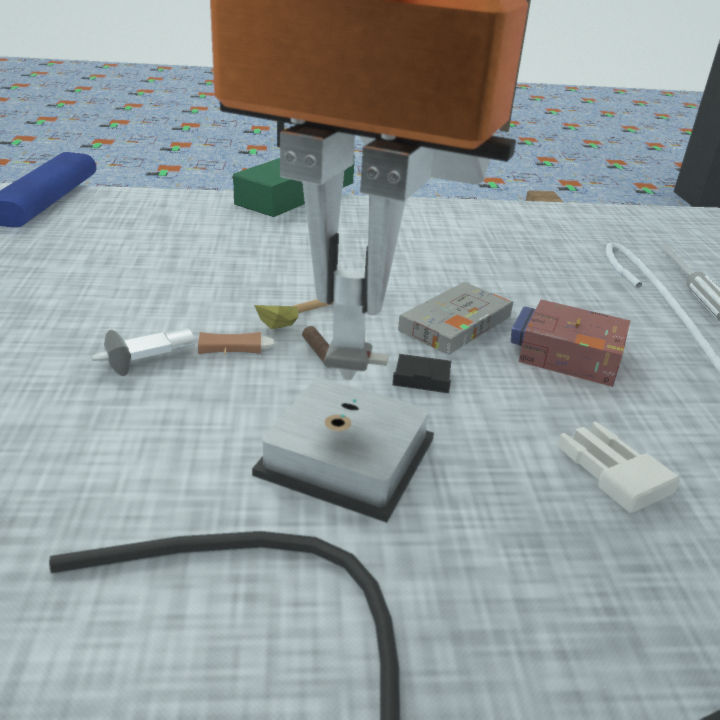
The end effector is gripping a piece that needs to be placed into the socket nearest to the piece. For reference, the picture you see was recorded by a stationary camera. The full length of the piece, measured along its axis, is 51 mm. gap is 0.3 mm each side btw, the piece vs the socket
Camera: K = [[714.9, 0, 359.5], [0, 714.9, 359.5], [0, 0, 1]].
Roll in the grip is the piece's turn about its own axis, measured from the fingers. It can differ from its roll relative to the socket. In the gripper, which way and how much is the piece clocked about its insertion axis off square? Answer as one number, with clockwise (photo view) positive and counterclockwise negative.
-14.3°
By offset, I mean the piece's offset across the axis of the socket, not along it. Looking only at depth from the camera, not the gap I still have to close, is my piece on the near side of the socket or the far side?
It's on the far side.
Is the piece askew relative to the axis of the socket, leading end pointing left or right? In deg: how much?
Right, 1.4 deg
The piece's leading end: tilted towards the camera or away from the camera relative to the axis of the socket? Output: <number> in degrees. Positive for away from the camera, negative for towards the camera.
0.0
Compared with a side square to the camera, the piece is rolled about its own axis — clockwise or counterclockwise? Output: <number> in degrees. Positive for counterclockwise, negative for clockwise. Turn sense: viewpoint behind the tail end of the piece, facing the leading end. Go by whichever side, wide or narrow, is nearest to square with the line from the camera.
-8.5
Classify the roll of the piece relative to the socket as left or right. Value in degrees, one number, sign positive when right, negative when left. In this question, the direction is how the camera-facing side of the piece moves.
14.3
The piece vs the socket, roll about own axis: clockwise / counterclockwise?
Counterclockwise
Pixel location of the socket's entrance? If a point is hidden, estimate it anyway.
(350, 406)
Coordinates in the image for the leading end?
(347, 378)
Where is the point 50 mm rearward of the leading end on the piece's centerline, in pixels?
(351, 276)
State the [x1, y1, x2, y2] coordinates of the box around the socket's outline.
[341, 403, 359, 410]
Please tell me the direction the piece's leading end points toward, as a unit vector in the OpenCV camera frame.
[-0.04, 0.84, 0.53]
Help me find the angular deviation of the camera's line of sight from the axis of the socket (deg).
53.9 deg
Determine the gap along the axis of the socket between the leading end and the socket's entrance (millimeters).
13.2 mm
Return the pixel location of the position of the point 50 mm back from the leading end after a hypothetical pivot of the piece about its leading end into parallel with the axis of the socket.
(353, 277)
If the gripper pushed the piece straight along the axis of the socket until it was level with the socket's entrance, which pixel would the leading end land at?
(346, 402)
